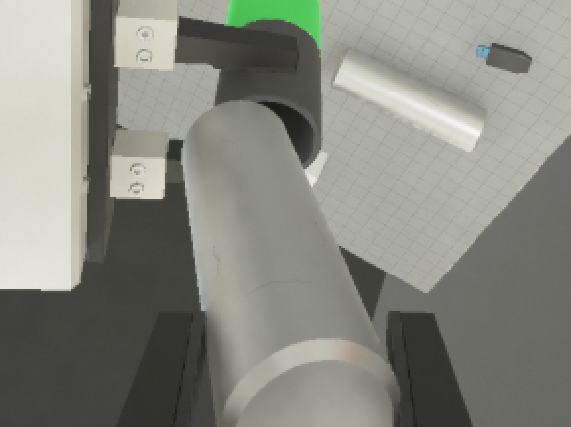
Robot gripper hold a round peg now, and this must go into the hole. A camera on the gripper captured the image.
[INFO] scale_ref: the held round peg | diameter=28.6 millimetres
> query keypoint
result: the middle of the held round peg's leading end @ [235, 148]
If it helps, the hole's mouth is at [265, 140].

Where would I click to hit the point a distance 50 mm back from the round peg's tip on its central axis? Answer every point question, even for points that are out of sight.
[265, 253]
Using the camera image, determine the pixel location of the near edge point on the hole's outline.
[269, 101]
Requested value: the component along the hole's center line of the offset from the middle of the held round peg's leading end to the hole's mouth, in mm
15.6 mm
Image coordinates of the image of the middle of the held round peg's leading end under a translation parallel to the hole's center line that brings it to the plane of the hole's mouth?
[239, 110]
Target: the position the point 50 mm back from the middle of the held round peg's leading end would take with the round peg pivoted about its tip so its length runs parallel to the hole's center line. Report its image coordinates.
[216, 312]
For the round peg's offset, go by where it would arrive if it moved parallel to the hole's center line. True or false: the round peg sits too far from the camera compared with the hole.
False
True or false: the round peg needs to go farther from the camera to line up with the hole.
True
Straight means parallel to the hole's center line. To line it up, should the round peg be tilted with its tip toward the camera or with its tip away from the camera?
Tilt it 18° with its tip toward the camera.
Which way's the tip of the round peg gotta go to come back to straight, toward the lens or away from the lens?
Toward
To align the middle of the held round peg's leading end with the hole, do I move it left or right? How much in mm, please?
Right, 8.1 mm
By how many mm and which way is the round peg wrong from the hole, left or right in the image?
8.1 mm left
